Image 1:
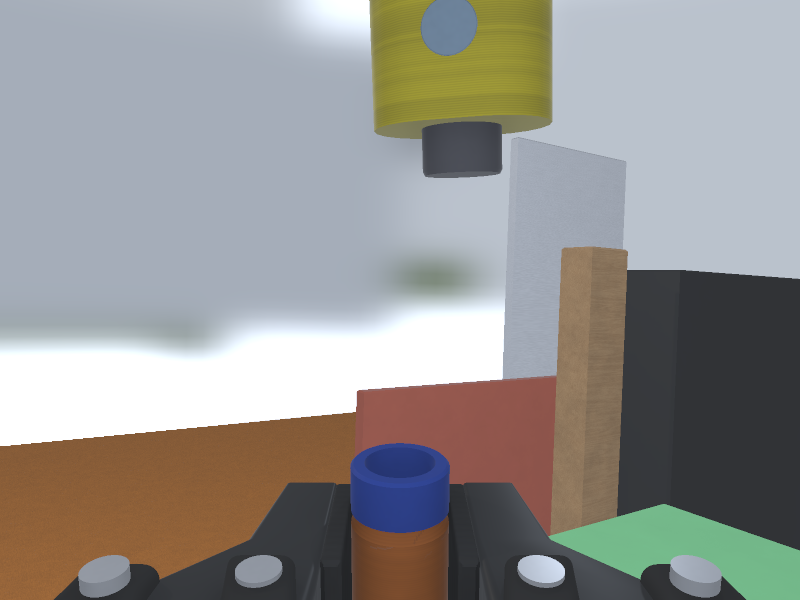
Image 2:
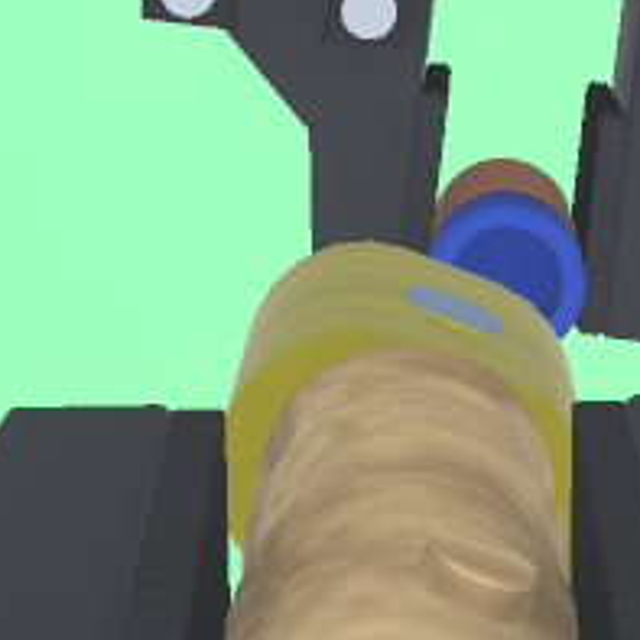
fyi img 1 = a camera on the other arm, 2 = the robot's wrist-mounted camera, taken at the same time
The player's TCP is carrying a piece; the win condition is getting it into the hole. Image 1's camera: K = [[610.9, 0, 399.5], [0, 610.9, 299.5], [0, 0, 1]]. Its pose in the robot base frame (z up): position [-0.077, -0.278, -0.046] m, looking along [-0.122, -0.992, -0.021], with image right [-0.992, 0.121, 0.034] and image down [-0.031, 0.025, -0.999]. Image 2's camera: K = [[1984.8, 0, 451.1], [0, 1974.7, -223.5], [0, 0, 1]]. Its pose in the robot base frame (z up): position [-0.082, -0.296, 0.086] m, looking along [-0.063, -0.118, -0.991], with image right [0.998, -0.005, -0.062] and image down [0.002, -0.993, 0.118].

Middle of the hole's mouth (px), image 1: (400, 461)
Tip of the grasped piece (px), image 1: (462, 174)
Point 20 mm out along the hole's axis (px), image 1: (400, 309)
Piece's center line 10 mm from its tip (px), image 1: (460, 84)
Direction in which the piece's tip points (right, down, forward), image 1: [0.03, 0.99, 0.12]
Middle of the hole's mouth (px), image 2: (506, 282)
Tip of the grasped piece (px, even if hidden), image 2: (409, 349)
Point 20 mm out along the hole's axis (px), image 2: (510, 347)
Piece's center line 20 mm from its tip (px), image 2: (406, 468)
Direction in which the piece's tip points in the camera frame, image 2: [-0.02, -0.02, 1.00]
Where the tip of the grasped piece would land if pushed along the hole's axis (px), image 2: (424, 231)
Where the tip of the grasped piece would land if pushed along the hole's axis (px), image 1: (457, 473)

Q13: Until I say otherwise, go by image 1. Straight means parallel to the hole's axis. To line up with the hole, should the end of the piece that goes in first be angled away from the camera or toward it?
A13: away

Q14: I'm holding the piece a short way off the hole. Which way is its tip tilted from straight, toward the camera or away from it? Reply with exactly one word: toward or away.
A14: toward

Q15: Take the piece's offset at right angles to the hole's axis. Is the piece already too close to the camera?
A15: Yes

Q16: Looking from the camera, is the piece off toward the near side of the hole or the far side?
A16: Near side

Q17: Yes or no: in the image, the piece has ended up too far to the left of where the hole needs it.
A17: No
